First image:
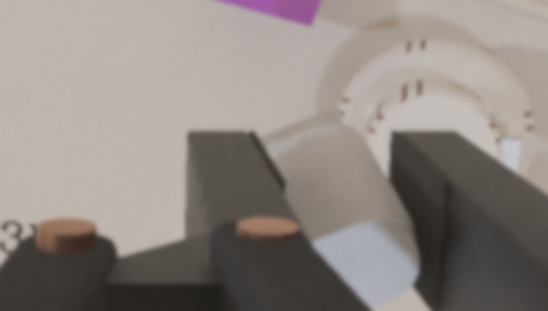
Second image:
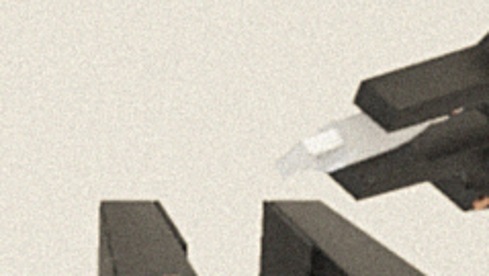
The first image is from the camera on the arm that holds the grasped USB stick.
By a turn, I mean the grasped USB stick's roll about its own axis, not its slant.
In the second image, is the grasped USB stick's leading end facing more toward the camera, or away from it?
toward

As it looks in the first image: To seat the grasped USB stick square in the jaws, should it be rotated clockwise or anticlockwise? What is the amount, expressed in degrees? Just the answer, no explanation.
24 degrees clockwise

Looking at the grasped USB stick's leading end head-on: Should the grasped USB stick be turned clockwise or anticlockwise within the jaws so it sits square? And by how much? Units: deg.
24 degrees anticlockwise

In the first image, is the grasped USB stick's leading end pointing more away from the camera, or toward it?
away

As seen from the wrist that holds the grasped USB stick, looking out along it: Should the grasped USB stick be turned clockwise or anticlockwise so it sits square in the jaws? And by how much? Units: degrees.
24 degrees clockwise

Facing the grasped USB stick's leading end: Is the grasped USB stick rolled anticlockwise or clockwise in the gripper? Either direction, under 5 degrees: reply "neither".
clockwise
